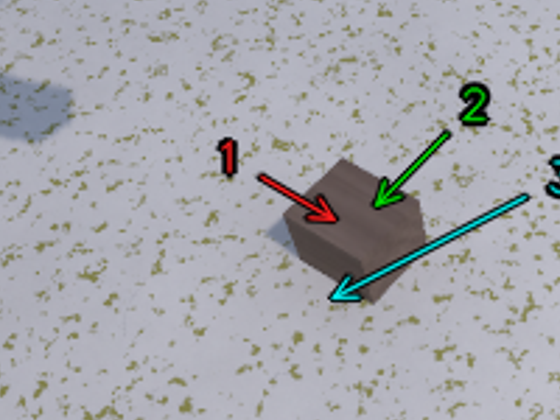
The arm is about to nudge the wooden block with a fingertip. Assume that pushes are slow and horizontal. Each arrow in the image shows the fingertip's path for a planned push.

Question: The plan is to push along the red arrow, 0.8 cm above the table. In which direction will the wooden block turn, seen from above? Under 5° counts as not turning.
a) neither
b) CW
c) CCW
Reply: a
